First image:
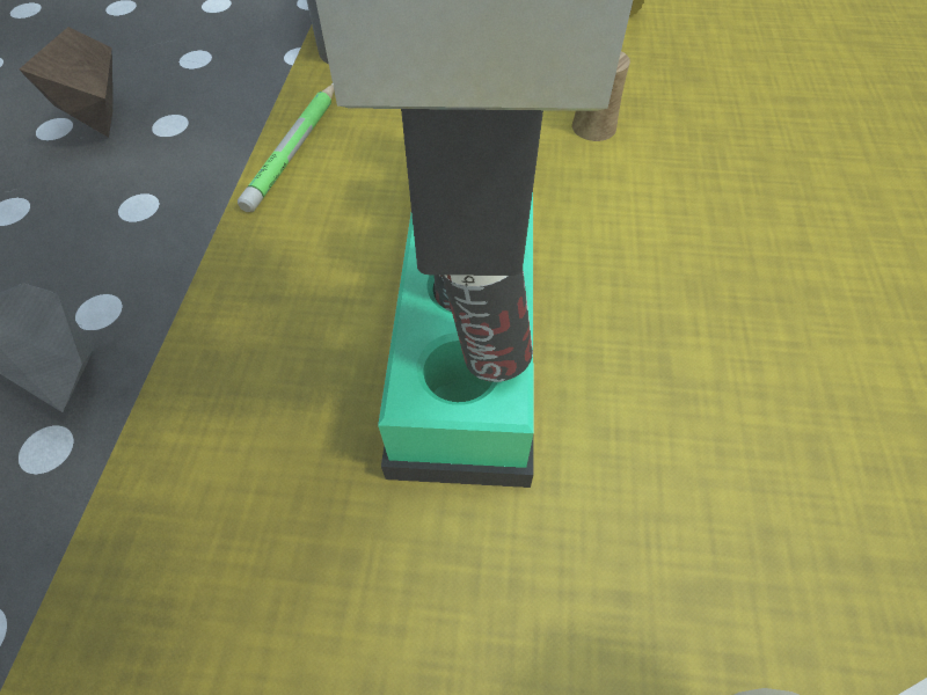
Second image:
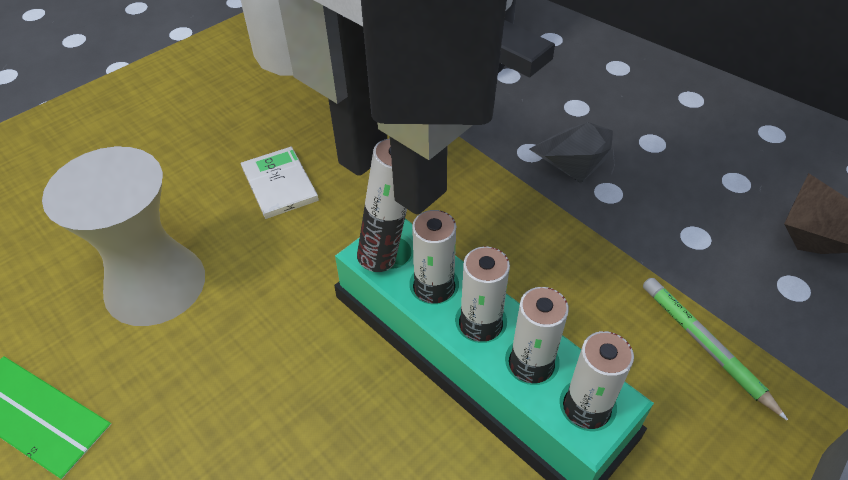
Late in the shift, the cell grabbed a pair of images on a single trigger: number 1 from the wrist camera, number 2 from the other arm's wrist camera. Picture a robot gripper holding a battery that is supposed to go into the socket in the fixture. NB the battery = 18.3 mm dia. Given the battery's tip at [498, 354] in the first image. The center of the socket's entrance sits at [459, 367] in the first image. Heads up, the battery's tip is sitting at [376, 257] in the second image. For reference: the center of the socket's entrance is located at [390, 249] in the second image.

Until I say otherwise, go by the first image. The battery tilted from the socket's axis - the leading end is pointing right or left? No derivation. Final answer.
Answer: right
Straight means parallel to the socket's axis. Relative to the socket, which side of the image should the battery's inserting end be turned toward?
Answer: Left
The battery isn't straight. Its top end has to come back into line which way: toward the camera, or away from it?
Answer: toward
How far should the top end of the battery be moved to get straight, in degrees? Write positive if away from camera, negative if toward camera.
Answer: -6°
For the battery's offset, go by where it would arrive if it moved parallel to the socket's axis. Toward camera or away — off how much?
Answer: 1 mm away from the camera.
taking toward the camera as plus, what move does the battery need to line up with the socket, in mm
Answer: +1 mm
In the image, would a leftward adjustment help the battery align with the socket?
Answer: Yes
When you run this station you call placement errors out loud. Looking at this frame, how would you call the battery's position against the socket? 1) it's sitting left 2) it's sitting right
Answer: 2
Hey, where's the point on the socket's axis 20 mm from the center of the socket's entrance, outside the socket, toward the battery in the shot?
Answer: [457, 325]
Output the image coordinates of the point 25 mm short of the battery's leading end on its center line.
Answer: [485, 288]
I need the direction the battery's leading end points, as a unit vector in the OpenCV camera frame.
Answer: [0.16, 0.62, 0.76]
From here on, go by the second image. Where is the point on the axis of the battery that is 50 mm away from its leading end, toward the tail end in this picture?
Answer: [391, 180]
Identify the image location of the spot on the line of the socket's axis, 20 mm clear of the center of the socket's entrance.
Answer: [388, 222]
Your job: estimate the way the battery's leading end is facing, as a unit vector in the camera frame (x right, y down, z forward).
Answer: [-0.17, 0.66, 0.73]
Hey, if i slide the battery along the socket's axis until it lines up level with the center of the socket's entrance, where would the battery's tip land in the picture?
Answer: [376, 264]
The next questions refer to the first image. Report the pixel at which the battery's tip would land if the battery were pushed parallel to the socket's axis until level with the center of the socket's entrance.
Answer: [497, 364]
